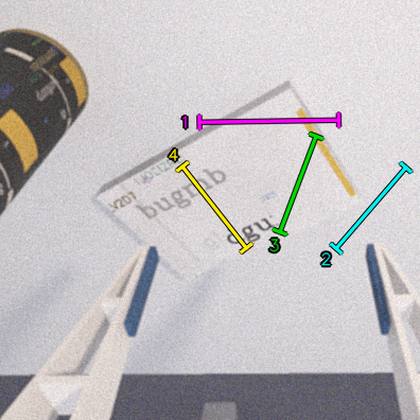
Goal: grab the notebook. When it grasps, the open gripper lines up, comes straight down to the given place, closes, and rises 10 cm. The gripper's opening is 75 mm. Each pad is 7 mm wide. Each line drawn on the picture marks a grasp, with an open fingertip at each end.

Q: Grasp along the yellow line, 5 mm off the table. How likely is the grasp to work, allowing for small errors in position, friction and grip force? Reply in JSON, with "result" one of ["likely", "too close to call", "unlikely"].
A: {"result": "unlikely"}
